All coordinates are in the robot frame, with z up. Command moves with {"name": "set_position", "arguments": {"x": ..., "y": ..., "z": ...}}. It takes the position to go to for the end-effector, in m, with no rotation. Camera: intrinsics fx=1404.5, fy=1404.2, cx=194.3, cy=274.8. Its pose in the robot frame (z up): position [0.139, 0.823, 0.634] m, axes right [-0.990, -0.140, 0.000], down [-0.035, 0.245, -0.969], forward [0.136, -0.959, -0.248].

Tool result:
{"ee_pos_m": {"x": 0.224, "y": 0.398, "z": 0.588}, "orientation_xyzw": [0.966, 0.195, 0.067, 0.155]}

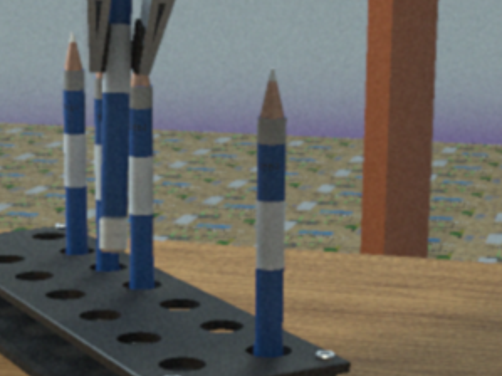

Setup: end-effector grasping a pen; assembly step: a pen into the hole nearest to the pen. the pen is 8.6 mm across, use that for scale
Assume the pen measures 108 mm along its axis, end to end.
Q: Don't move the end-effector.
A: {"name": "set_position", "arguments": {"x": 0.224, "y": 0.398, "z": 0.588}}
